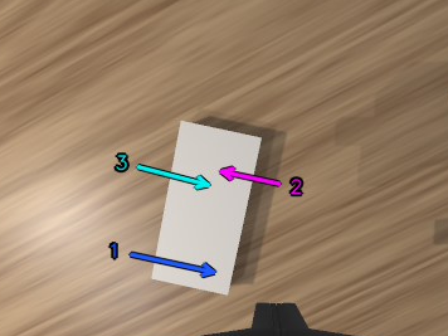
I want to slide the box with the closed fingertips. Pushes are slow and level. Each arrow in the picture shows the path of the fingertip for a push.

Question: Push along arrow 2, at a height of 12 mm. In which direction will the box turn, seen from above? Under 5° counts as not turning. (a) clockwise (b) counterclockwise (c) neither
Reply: b
